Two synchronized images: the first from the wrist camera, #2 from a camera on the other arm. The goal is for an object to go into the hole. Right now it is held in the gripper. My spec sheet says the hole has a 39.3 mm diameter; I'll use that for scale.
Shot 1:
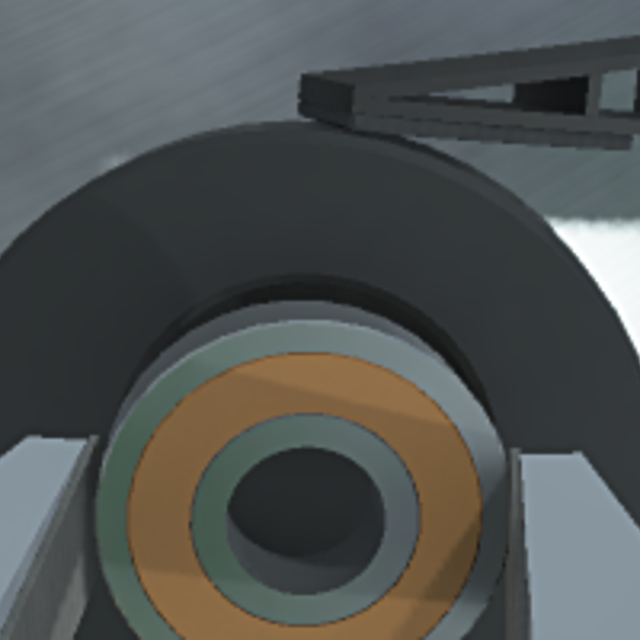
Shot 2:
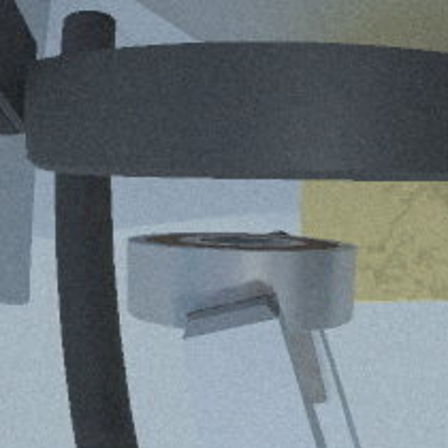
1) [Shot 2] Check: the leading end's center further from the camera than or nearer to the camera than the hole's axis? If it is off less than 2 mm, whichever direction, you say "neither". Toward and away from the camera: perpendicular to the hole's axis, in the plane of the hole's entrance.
neither
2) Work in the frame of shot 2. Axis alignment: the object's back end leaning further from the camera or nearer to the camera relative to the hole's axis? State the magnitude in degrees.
nearer, 6°
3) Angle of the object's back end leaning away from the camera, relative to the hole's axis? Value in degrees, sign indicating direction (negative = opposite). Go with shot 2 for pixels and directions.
-6
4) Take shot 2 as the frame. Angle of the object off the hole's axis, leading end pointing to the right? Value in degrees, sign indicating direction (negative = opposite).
+2
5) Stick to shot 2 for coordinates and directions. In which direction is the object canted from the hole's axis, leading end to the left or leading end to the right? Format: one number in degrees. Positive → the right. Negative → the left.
+2
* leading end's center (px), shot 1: (298, 488)
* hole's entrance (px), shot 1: (304, 458)
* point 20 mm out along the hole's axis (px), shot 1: (293, 513)
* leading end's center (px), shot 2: (242, 240)
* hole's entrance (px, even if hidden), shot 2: (249, 154)
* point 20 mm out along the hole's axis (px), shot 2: (248, 271)
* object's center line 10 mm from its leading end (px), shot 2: (240, 298)
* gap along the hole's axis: 14.6 mm
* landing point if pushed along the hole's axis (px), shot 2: (242, 154)
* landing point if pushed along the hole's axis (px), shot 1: (306, 449)
